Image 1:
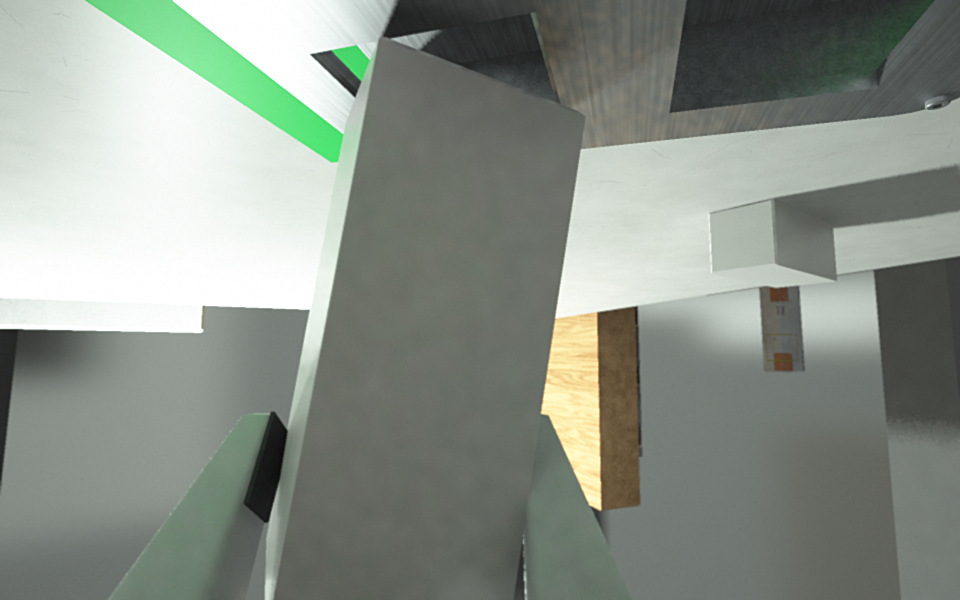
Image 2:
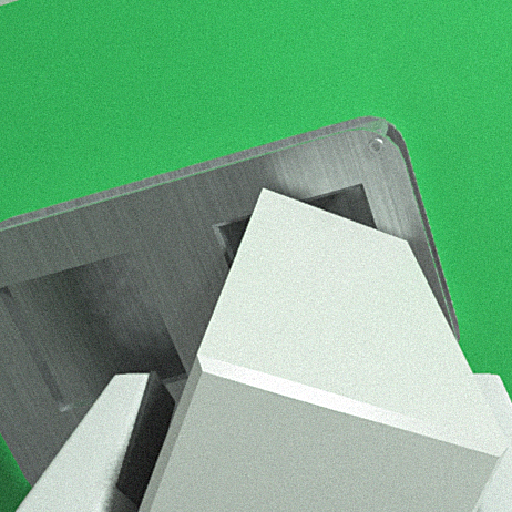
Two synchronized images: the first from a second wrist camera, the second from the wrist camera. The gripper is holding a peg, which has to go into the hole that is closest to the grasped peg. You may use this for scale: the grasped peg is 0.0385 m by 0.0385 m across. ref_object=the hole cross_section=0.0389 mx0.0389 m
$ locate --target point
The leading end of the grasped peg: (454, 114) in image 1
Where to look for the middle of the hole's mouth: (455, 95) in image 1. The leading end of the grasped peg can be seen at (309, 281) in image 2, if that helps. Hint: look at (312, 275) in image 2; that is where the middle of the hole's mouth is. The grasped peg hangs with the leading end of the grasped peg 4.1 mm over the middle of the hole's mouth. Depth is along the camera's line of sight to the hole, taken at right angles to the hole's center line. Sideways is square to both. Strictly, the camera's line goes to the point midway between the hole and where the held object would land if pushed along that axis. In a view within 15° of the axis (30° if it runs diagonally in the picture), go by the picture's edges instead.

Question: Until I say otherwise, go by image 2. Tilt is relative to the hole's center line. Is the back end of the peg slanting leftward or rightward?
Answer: It slants rightward.
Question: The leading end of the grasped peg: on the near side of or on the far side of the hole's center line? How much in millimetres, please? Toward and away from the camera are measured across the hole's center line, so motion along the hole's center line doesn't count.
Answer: 0.0 mm
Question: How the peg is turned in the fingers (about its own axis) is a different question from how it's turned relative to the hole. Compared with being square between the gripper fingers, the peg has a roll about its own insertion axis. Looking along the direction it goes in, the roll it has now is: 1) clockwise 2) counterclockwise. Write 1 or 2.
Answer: 1
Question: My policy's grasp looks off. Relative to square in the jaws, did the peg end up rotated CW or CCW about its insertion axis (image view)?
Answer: CW
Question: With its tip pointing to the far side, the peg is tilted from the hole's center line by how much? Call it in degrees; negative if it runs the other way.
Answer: 5
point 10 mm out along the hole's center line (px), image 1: (454, 142)
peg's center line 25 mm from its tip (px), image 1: (434, 233)
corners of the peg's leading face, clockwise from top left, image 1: (385, 37), (577, 110), (498, 162), (352, 117)
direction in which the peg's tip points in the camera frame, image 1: [0.16, -0.98, 0.08]
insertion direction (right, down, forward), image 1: [0.00, -0.99, 0.11]
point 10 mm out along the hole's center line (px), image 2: (305, 290)
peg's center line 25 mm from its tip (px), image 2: (308, 319)
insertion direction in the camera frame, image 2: [0.00, -0.29, 0.96]
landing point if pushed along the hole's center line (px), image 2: (312, 276)
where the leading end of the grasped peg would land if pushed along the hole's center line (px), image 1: (454, 95)
